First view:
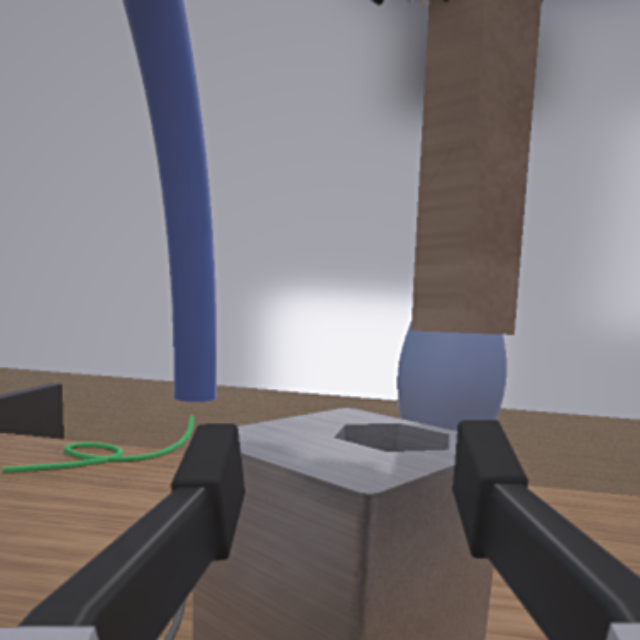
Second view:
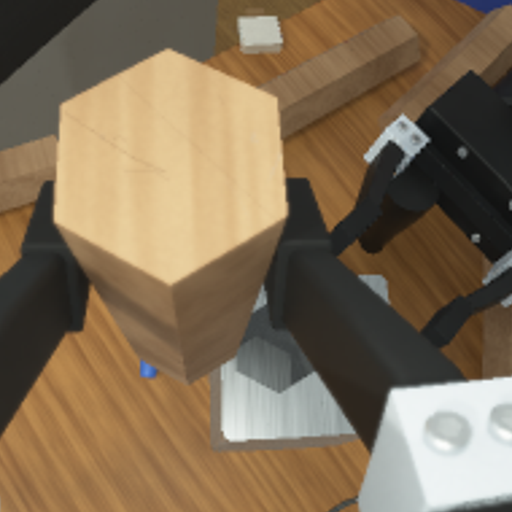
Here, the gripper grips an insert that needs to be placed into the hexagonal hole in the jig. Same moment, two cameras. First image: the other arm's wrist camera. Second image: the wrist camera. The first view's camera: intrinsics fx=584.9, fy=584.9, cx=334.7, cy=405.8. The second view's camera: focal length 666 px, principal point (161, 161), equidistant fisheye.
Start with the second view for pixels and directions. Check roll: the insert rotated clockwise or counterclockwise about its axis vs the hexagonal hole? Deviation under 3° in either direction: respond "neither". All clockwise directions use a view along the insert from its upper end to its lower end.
neither
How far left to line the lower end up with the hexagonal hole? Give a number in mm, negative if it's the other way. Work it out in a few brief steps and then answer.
Lower end at (186, 331), hexagonal hole at (277, 345)
Gap along the axis ≈ 29.5 mm
Pushed straight in, it lands at (185, 349)
Its miss has a component of 91.6 px left
Scale that way ≈ 2.64 px/mm
Offset = 91.6 / 2.64 = 34.7 mm
Answer: -34.7
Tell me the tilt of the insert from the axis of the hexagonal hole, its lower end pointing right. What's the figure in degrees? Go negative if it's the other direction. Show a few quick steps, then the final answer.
Lower end at (186, 331)
50 mm back along its center line: (183, 298)
If it were straight, that would be at (188, 289)
The difference has a component of 5.5 px left
At about 3.8 px/mm, that's 5.5 / 3.8 = 1.4 mm
Its upper end leans asin(1.4 / 50) = 2° that way, so its lower end points right
Answer: +2
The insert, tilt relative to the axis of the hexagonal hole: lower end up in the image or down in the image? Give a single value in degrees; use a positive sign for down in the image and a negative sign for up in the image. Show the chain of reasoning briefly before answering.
Lower end at (186, 331)
50 mm back along its center line: (183, 298)
If it were straight, that would be at (188, 289)
The difference has a component of 8.6 px down in the image
At about 3.63 px/mm, that's 8.6 / 3.63 = 2.4 mm
Its upper end leans asin(2.4 / 50) = 3° that way, so its lower end points up in the image
Answer: -3
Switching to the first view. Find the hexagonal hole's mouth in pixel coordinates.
(393, 436)
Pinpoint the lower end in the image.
(461, 332)
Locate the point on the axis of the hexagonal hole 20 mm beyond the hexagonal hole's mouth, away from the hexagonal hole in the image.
(398, 368)
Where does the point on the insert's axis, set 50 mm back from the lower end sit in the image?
(472, 173)
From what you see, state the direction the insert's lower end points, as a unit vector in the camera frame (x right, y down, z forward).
[-0.04, 0.99, 0.14]
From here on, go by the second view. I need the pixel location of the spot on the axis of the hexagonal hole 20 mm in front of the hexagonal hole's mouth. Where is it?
(285, 334)
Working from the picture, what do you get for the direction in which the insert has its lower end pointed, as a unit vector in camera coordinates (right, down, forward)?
[0.05, 0.42, 0.91]
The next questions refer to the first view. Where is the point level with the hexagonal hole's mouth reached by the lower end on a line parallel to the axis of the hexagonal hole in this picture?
(452, 420)
